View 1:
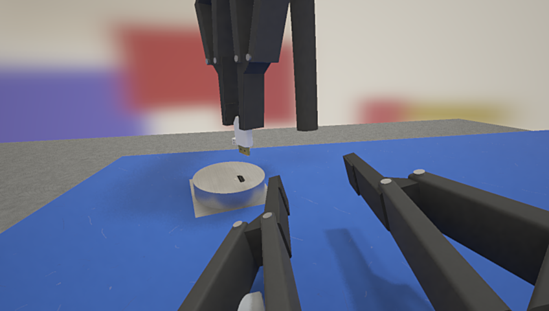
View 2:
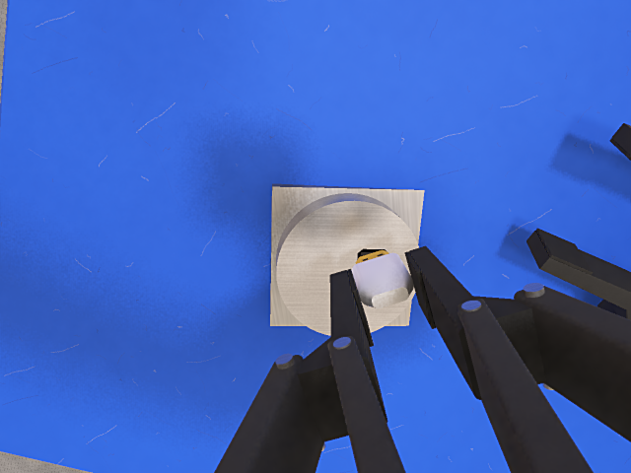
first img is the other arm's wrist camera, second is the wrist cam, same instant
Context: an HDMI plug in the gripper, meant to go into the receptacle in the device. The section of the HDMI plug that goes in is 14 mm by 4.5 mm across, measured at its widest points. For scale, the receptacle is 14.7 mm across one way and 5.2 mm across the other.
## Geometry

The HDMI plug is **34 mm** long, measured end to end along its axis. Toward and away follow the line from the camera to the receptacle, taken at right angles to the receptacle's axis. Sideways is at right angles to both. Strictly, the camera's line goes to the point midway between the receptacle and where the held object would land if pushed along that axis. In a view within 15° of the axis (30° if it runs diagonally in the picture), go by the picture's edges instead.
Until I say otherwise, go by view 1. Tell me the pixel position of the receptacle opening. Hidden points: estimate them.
(241, 178)
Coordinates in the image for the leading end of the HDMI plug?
(245, 153)
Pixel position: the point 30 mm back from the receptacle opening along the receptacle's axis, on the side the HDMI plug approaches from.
(239, 148)
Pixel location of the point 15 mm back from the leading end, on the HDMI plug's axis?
(243, 138)
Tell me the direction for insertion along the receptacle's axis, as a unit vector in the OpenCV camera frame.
[-0.01, 0.93, 0.37]
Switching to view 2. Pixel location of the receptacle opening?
(373, 254)
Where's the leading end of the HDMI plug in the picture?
(372, 258)
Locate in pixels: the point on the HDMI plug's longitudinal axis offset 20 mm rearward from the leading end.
(381, 279)
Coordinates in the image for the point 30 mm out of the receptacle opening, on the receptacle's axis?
(388, 279)
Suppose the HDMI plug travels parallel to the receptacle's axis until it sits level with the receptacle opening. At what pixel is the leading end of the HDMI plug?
(362, 241)
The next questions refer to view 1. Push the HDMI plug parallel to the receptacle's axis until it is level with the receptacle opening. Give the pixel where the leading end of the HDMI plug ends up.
(246, 175)
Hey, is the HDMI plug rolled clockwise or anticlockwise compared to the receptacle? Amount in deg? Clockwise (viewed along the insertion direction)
anticlockwise, 20 degrees
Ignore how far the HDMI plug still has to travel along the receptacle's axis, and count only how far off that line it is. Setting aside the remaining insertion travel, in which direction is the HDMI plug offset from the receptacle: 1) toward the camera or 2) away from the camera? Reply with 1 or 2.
2
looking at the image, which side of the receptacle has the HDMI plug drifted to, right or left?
right
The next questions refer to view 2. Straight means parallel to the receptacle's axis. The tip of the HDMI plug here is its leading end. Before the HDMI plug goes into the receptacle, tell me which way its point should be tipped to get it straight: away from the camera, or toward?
Away
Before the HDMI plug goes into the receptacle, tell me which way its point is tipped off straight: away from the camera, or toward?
Toward
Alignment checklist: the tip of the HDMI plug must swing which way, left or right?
left
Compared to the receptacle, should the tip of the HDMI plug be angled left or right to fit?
Left.
